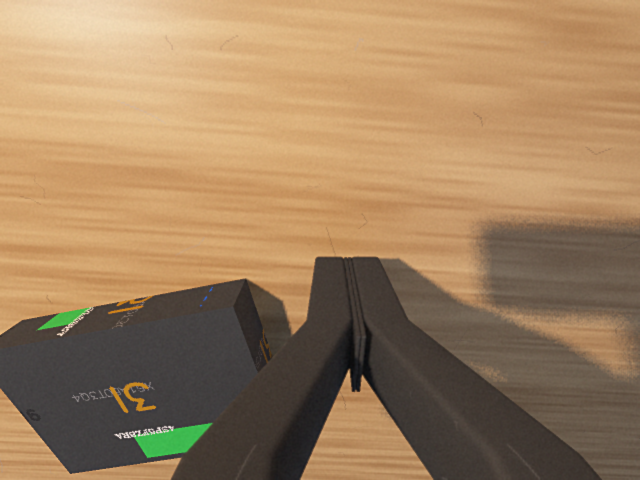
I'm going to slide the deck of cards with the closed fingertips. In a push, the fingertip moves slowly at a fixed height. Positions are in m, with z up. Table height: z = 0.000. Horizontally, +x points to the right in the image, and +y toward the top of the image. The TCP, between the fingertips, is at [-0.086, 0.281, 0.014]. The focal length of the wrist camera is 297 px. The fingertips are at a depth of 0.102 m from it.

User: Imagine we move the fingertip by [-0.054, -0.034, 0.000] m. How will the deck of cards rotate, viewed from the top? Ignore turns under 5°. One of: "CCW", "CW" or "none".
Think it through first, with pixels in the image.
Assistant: The push goes from [346, 280] to [201, 358].
In the image, it goes mostly left.
The center of mass is at [153, 381]. Projected to the push's height, it's at [148, 389].
The push's line passes through the center of mass.
Pushing left, through the center of mass, slides it with almost no turn.
Answer: none
